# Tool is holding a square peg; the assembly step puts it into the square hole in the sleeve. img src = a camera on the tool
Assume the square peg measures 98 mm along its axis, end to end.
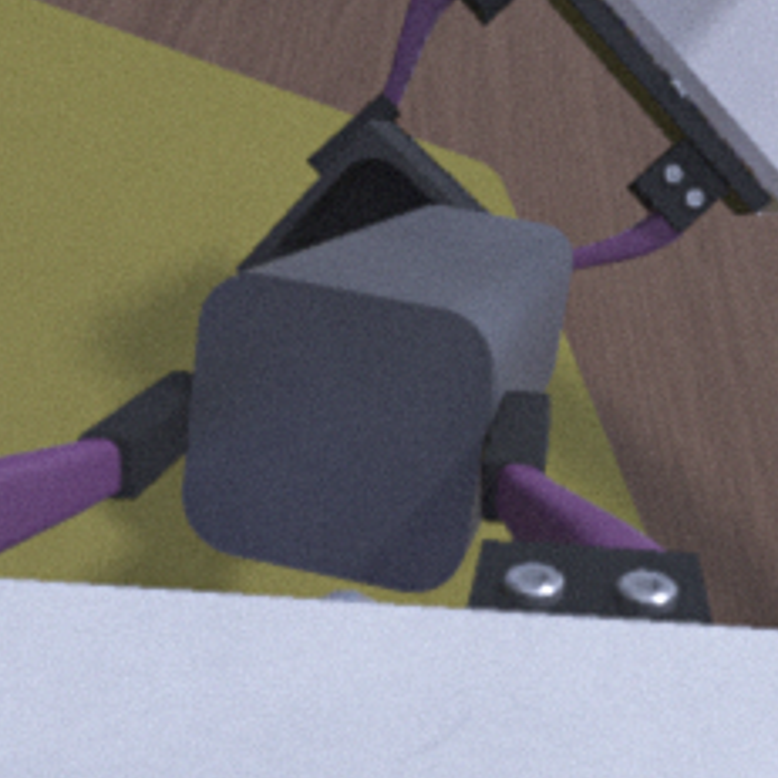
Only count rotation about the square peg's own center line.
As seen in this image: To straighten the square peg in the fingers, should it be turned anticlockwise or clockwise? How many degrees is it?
6.6 deg anticlockwise
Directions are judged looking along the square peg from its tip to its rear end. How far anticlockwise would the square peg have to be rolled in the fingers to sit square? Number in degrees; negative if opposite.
-6.6
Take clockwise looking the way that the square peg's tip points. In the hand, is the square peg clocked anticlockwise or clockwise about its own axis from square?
Clockwise
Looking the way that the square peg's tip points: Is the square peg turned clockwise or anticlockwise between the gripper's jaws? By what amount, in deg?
6.6 deg clockwise
